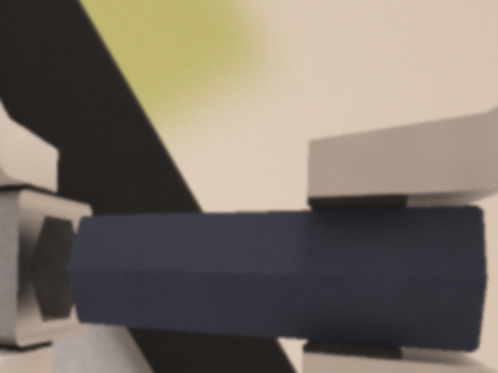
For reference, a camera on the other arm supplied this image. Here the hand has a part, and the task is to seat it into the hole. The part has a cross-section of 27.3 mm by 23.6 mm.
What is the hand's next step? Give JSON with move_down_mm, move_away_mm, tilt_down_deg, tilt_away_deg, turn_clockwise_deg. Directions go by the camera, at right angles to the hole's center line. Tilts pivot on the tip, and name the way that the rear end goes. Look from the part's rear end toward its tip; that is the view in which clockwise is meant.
{"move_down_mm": 0.0, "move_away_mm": 0.0, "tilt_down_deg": 0, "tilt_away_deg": 0, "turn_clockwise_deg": 0}
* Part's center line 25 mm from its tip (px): (200, 272)
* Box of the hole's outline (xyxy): [30, 215, 81, 321]
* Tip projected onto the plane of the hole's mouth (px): (57, 268)
